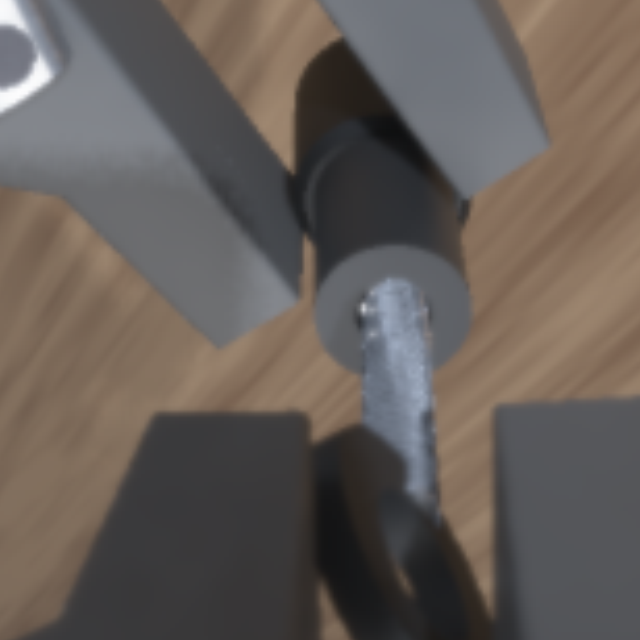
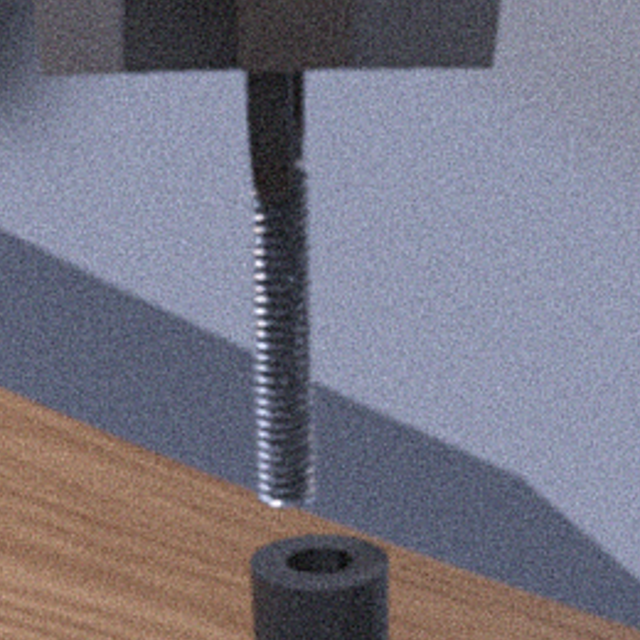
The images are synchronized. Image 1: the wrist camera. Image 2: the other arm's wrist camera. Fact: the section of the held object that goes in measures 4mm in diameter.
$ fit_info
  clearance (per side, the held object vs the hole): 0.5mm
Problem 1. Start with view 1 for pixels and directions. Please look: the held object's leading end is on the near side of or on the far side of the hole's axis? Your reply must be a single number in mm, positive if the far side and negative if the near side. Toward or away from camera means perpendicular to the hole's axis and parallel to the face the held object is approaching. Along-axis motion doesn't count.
-4.1

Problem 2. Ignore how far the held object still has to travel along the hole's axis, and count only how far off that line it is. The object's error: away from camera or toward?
Toward the camera.

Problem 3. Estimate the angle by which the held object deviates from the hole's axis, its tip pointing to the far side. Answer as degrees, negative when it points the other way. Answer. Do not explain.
1

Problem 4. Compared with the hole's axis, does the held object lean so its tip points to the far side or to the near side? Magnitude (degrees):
1° to the far side

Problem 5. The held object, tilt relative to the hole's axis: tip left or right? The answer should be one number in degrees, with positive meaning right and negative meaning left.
2

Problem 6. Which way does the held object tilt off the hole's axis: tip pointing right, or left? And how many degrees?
2° right
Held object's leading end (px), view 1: (395, 306)
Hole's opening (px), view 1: (393, 314)
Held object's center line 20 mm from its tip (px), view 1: (400, 487)
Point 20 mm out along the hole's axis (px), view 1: (408, 489)
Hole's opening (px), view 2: (319, 560)
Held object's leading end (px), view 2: (286, 497)
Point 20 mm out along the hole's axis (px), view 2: (312, 290)
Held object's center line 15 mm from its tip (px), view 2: (281, 282)
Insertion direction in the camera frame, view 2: [0.03, 0.99, 0.13]
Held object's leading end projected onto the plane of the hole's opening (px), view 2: (289, 581)
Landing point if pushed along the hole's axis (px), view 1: (390, 258)

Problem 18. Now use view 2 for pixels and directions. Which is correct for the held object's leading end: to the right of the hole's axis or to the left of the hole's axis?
Left

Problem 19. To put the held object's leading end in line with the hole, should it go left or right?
Right
